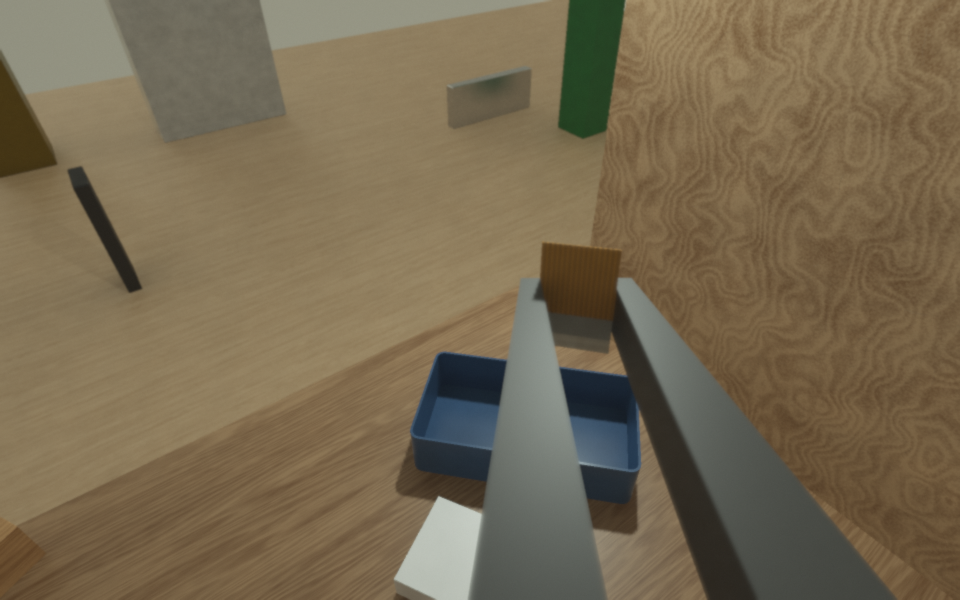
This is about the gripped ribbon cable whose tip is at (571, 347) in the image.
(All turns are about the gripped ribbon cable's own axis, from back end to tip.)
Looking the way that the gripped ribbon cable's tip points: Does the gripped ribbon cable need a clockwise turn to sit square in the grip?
no
